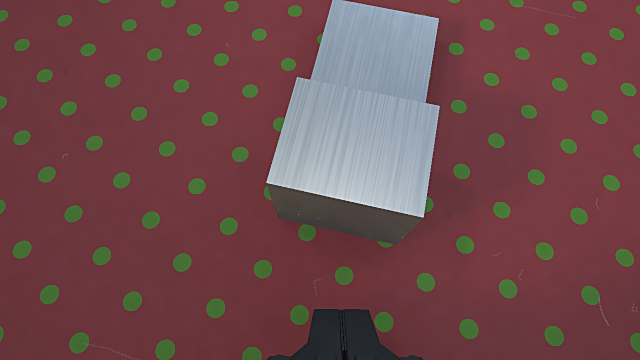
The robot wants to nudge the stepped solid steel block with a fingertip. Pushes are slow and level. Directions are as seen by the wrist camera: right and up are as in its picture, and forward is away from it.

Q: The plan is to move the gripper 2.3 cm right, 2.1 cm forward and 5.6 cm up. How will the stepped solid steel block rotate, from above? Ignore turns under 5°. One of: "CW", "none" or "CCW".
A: CCW

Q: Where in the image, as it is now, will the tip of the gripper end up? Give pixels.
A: [391, 177]

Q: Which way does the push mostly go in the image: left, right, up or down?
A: up

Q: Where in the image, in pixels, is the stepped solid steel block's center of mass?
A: [358, 132]
